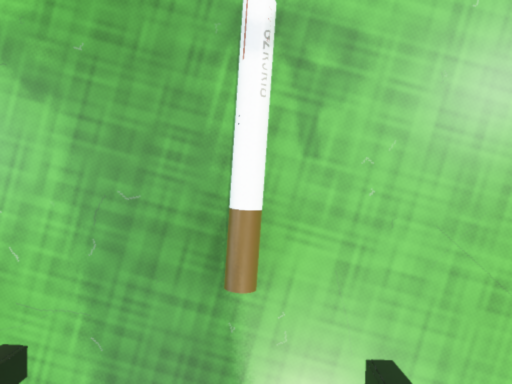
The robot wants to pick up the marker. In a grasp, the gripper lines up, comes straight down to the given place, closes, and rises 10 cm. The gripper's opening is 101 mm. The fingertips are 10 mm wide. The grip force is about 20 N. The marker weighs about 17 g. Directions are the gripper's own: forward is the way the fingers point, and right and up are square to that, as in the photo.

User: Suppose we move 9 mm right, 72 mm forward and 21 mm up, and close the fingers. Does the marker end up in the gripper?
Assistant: No
